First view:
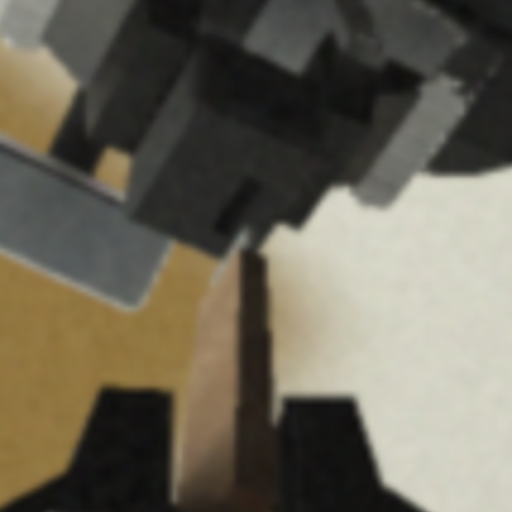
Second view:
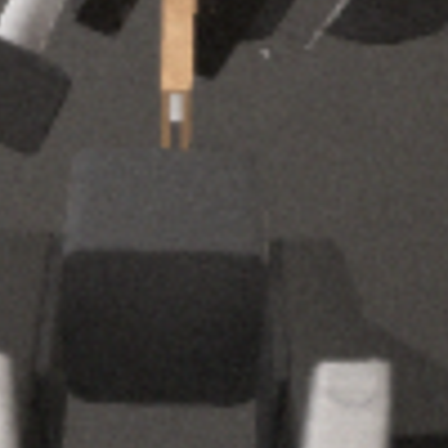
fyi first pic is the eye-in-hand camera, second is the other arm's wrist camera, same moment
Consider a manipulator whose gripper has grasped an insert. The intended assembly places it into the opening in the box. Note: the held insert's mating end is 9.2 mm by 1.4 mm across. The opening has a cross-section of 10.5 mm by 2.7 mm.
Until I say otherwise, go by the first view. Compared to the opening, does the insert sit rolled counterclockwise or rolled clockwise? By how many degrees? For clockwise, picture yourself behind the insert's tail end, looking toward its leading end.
0 degrees
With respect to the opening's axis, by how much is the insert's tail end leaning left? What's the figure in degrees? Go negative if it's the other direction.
0
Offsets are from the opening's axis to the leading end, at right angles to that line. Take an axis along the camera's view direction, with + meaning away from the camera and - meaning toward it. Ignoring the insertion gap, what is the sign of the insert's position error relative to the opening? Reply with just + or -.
-
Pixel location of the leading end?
[233, 254]
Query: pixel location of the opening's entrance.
[237, 207]
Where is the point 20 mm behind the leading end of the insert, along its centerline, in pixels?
[229, 365]
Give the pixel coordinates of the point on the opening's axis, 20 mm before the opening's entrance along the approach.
[232, 302]
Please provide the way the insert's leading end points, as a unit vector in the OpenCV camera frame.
[0.04, -0.50, 0.87]
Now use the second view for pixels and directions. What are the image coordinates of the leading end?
[175, 147]
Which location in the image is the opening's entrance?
[196, 212]
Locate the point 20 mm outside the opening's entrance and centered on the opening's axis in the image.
[195, 104]
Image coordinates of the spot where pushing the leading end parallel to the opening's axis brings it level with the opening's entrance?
[172, 243]
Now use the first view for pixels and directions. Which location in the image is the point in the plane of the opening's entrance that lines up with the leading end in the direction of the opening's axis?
[237, 173]
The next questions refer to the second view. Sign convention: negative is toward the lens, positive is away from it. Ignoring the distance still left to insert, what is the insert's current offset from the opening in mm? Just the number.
5
